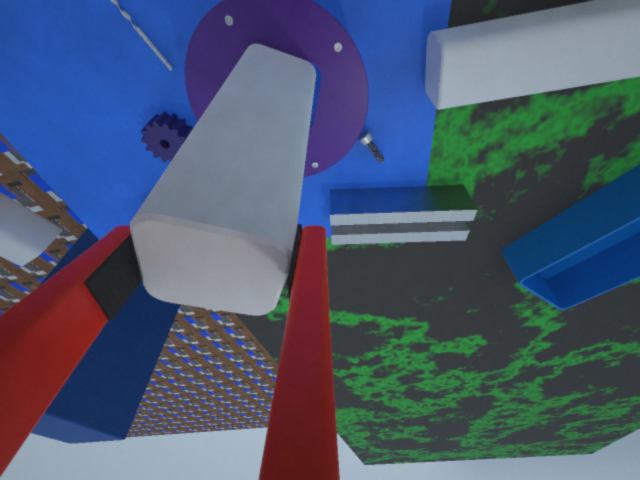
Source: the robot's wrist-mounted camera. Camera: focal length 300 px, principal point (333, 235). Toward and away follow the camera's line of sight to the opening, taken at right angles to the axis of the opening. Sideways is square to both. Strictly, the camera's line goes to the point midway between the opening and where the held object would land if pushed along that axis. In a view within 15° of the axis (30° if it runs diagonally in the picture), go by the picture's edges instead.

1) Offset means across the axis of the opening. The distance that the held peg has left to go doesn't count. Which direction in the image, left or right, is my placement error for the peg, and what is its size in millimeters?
Left, 4.3 mm

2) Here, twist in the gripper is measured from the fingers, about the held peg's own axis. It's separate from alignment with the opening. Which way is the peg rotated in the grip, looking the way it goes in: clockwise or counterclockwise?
clockwise

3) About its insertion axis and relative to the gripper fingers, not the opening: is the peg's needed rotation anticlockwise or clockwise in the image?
anticlockwise

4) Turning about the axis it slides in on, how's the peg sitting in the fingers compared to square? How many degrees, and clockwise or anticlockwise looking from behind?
18 degrees clockwise

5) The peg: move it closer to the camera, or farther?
Farther

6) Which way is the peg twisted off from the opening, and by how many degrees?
Clockwise, 6°

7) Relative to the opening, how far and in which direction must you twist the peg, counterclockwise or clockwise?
Twist it 6° counterclockwise.

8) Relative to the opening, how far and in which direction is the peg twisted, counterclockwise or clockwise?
It's twisted 6° clockwise.

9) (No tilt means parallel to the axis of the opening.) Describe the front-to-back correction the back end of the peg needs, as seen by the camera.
Leaning toward the camera

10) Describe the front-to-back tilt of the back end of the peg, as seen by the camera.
Leaning away from the camera
